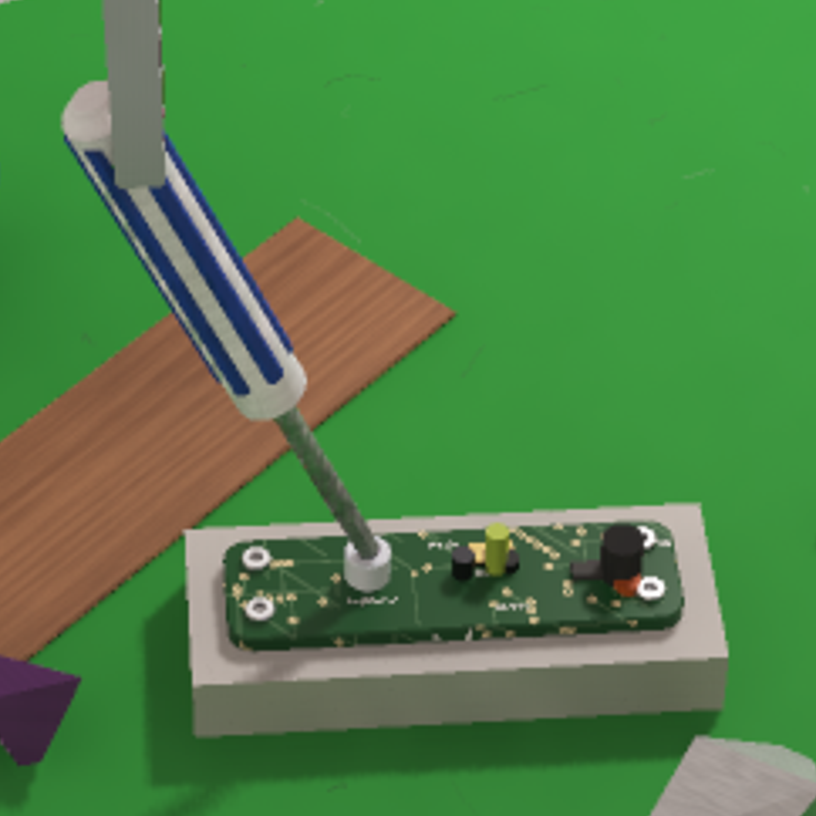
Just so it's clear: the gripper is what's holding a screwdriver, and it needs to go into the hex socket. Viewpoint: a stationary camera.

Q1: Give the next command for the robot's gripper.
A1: Tilt the screwdriver's back end 21.1° right and 4.2° away from the camera, pivoting on its leading end. Shift the screwdriver 0.6 mm away from the camera. Then push it straight in.
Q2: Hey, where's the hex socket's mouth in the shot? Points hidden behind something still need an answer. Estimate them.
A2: (367, 550)
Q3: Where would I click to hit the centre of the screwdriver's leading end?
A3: (369, 550)
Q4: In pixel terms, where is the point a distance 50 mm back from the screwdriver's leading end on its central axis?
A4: (254, 363)
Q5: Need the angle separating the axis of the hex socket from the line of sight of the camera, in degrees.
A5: 42.3°
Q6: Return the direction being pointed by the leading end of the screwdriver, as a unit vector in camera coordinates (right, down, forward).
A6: [0.36, 0.61, 0.70]
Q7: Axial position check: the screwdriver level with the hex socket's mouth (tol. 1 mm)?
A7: yes
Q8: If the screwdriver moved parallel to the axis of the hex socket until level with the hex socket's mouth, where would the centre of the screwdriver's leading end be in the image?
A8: (369, 553)
